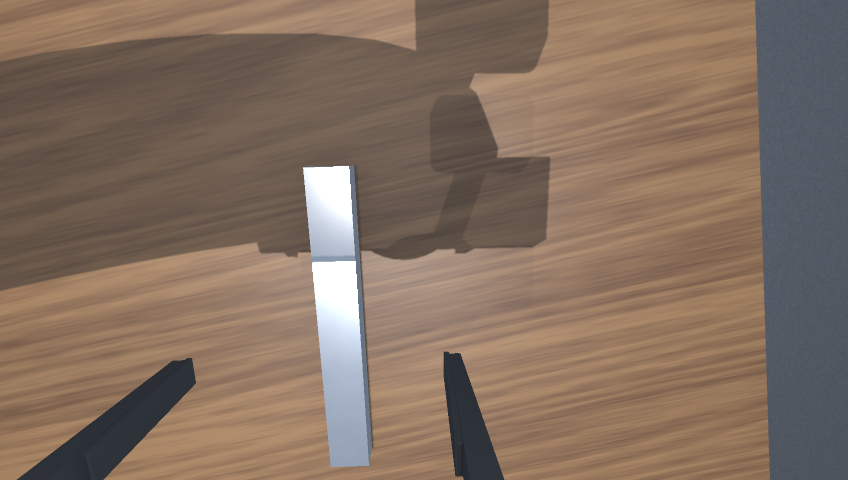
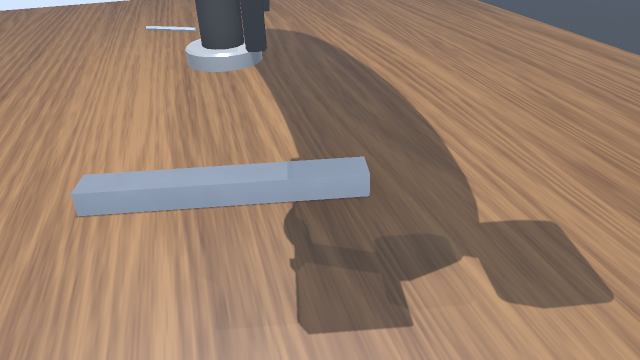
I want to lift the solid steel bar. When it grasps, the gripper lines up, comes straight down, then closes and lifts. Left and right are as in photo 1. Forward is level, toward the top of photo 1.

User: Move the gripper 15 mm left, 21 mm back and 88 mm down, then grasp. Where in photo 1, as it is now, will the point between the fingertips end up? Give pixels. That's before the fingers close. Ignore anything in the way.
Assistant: (333, 317)

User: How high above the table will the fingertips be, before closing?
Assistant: 26 mm

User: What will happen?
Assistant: The fingers miss it, and close on air.

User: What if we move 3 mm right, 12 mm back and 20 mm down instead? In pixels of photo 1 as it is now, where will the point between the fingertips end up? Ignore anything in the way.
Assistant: (341, 367)

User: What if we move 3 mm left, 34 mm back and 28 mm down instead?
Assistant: (333, 404)

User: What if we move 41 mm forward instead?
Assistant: (311, 245)

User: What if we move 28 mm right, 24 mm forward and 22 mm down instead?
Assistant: (405, 277)

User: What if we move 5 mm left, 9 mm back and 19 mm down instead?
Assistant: (320, 362)

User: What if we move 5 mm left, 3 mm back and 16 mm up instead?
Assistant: (288, 404)

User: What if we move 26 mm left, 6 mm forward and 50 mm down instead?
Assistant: (287, 297)
